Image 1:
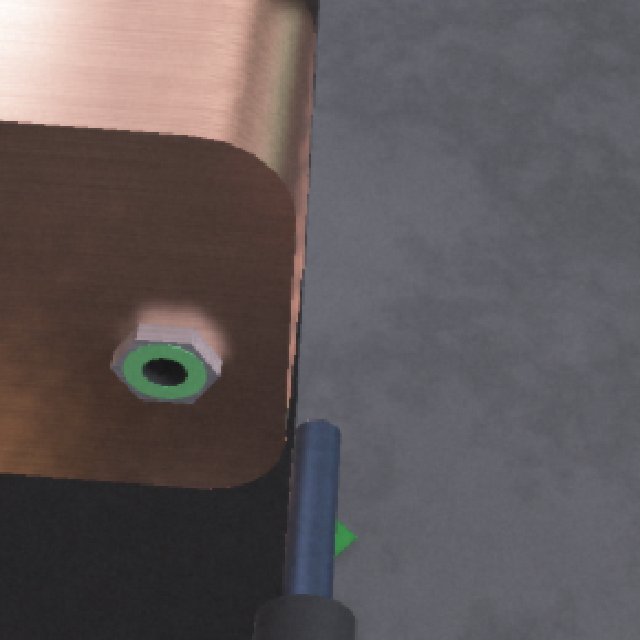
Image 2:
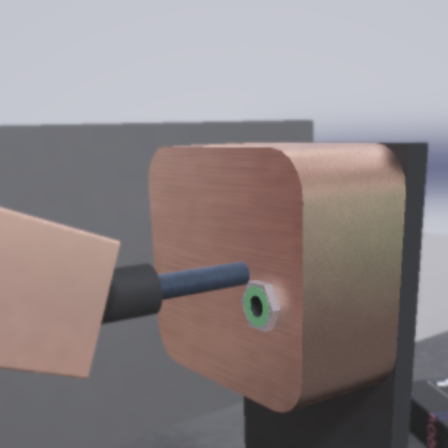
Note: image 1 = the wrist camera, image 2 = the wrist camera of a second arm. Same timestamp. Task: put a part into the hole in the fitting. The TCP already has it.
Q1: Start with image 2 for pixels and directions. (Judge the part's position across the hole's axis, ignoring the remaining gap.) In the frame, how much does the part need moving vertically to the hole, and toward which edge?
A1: 6.3 mm, toward the bottom edge
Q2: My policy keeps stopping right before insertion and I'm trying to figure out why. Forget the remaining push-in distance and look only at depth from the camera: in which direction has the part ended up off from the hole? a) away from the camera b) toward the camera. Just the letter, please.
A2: b
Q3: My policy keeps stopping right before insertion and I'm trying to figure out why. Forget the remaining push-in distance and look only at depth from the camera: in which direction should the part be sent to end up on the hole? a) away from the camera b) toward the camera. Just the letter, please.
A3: a
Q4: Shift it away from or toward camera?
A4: Away
